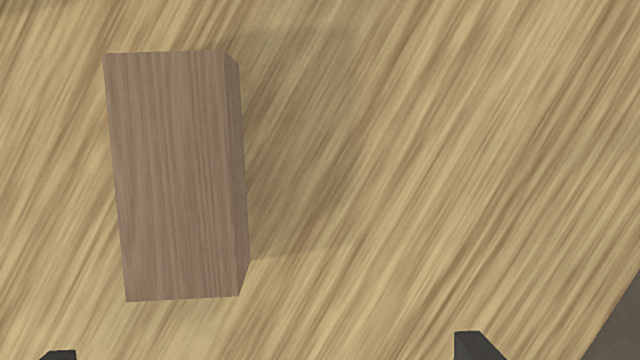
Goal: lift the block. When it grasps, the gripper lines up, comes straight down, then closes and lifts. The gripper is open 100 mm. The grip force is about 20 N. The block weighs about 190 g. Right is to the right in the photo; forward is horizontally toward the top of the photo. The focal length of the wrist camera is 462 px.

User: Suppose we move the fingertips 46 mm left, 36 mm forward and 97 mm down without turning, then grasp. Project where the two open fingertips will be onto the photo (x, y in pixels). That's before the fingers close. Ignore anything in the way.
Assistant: (70, 181) and (289, 174)

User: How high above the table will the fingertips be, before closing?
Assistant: 51 mm

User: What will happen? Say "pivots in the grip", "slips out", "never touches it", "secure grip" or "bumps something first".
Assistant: secure grip

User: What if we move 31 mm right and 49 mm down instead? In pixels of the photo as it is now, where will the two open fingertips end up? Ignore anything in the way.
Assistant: (225, 293) and (490, 282)

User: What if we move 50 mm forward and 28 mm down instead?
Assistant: (110, 165) and (430, 155)

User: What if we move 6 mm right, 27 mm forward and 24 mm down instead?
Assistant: (128, 242) and (449, 229)

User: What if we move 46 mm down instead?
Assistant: (138, 298) and (412, 286)

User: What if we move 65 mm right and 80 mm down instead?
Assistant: (313, 266) and (536, 257)

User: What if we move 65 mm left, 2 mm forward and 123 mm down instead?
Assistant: (61, 240) and (255, 233)
